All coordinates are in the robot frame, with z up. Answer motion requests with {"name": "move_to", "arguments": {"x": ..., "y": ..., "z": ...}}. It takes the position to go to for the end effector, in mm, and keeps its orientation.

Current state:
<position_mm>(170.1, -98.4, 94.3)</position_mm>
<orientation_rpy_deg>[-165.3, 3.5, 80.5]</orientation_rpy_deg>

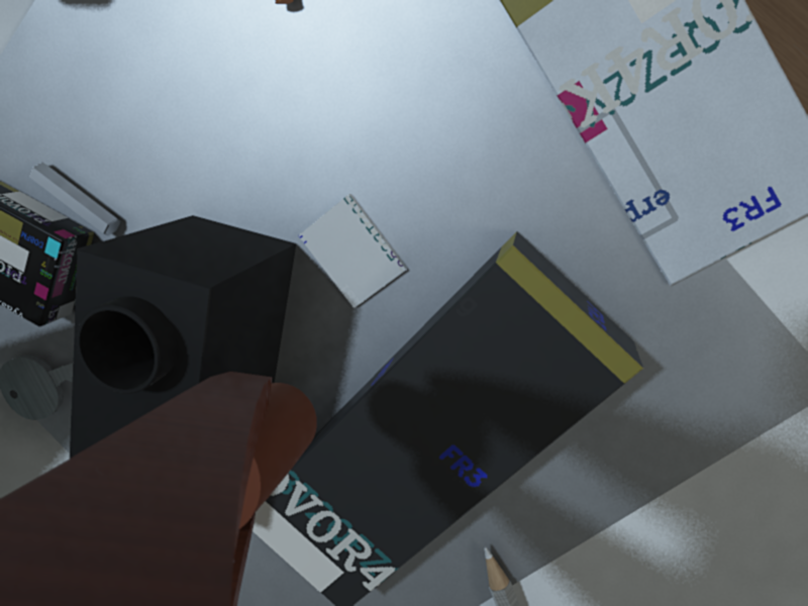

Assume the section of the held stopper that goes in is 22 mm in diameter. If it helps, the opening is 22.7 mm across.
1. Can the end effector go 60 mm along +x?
{"name": "move_to", "arguments": {"x": 230.1, "y": -98.4, "z": 94.3}}
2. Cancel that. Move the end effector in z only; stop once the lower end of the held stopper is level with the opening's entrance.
{"name": "move_to", "arguments": {"x": 170.1, "y": -98.4, "z": 90.9}}
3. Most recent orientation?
[-165.3, 3.5, 80.5]
